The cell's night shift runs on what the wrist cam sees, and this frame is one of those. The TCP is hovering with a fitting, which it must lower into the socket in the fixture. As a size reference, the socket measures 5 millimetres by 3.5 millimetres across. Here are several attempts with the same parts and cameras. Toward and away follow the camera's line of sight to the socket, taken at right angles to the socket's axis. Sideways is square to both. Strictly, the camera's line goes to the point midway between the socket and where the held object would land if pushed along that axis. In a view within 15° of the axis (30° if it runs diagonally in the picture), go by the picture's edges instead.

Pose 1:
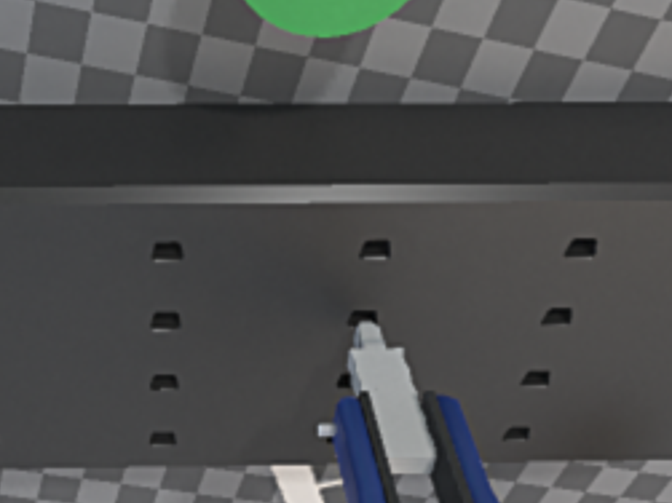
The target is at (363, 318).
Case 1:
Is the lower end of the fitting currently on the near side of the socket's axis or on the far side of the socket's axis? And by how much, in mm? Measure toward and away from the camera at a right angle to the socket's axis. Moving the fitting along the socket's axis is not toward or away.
0.0 mm
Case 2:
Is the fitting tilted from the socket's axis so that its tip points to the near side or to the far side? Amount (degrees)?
0 deg
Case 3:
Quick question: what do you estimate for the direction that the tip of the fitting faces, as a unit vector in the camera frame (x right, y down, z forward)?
[-0.03, -0.65, 0.76]

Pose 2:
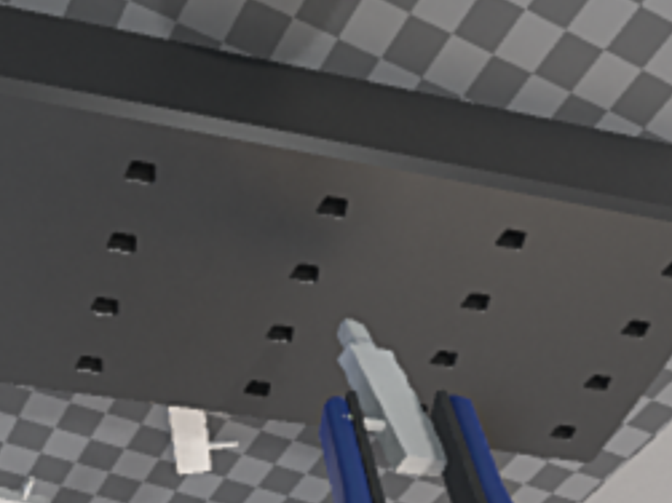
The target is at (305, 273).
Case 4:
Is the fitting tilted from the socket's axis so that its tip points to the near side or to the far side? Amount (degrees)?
near side, 5 deg
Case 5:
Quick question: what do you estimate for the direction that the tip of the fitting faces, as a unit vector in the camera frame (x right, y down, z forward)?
[-0.20, -0.66, 0.72]

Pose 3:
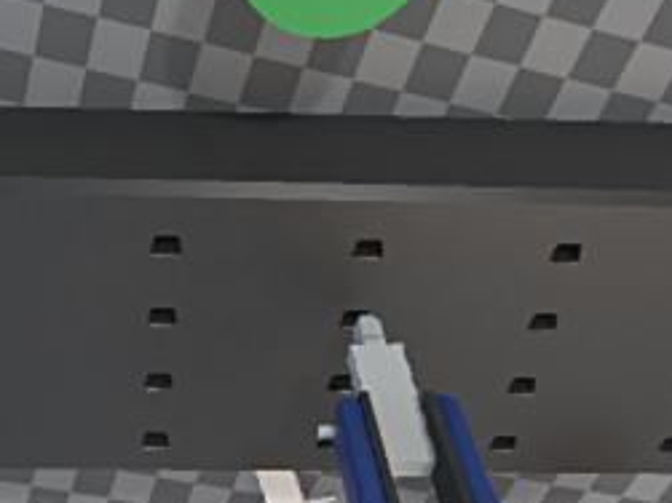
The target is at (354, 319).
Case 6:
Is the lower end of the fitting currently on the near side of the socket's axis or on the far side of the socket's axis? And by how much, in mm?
near side, 3.4 mm
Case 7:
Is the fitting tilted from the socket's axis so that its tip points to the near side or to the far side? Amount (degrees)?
near side, 8 deg
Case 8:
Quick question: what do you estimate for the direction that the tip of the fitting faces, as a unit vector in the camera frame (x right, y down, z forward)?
[-0.03, -0.70, 0.71]

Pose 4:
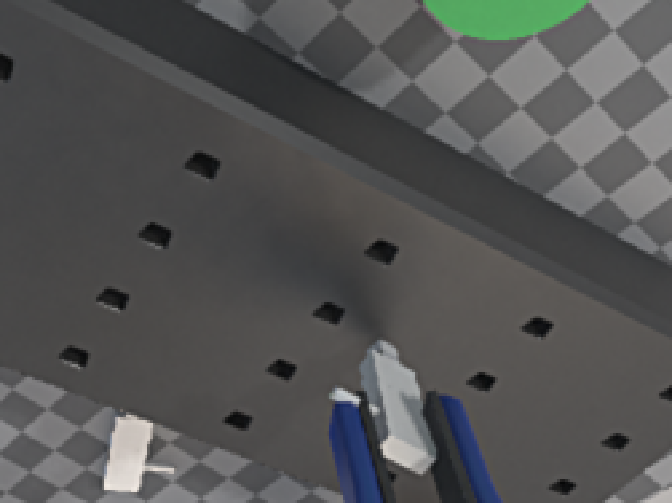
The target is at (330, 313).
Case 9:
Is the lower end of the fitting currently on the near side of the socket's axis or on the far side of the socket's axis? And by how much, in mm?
far side, 8.3 mm
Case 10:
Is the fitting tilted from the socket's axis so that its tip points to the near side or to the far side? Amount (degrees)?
far side, 12 deg
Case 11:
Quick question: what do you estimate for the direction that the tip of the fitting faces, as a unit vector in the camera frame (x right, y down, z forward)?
[0.09, -0.49, 0.87]

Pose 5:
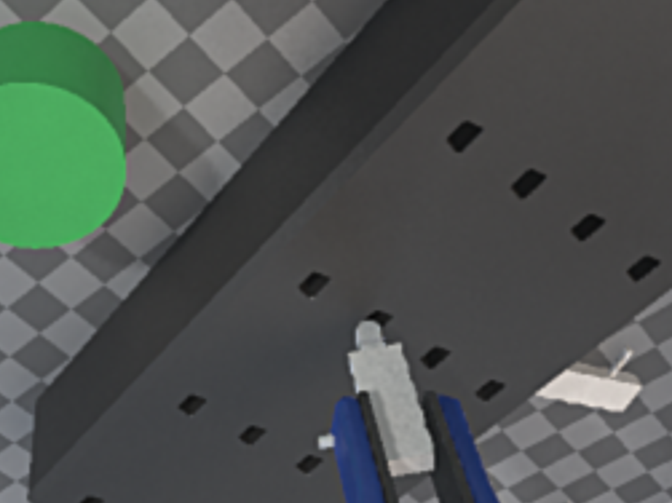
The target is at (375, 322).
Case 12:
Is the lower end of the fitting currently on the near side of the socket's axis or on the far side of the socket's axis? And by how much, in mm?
near side, 2.1 mm
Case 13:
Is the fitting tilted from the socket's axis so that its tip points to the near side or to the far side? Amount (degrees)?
0 deg
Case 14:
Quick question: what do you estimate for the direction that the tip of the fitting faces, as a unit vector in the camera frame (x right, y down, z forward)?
[-0.02, -0.65, 0.76]

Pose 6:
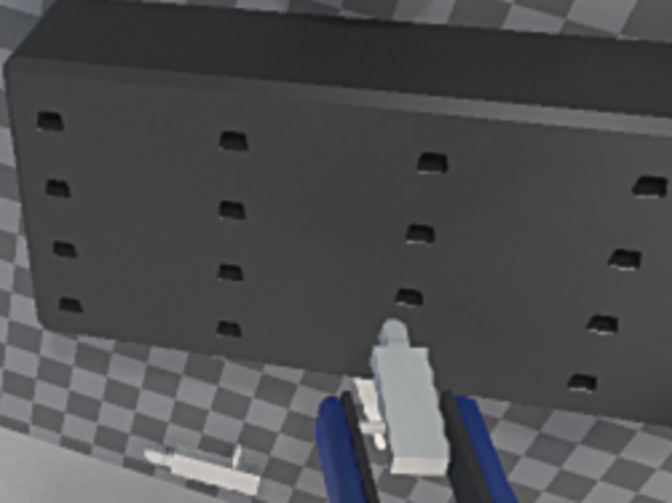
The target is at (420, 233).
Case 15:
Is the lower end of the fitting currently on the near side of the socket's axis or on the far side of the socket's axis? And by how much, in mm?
far side, 7.3 mm
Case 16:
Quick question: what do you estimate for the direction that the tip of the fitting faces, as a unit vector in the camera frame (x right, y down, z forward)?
[0.05, -0.66, 0.75]

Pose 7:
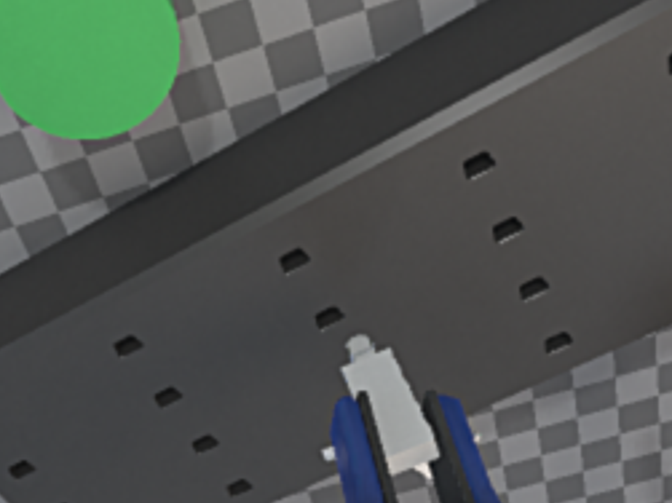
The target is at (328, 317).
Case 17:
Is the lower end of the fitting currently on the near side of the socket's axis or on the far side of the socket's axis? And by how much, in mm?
near side, 0.8 mm
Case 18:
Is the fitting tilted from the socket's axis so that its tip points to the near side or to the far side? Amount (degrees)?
far side, 3 deg
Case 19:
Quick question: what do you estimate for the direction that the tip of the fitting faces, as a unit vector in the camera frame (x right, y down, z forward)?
[-0.07, -0.53, 0.84]

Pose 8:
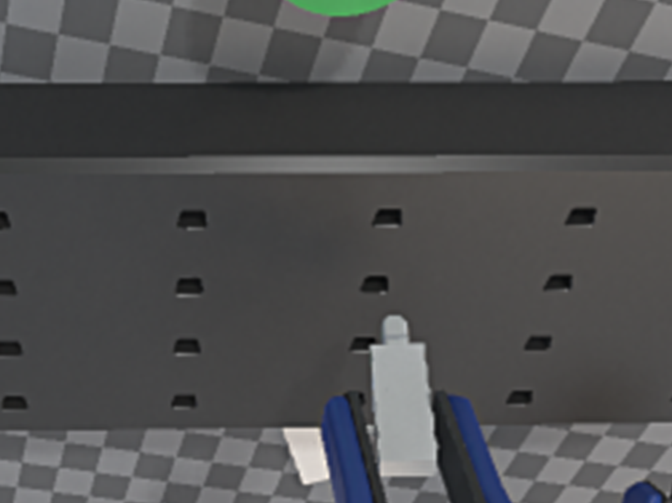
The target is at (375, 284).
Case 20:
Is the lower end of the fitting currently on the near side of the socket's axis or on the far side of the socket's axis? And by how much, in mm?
near side, 3.1 mm
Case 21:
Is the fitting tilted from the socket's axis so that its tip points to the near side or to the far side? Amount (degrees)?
near side, 1 deg
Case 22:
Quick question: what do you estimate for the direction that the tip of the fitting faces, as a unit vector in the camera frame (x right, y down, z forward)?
[0.10, -0.70, 0.71]
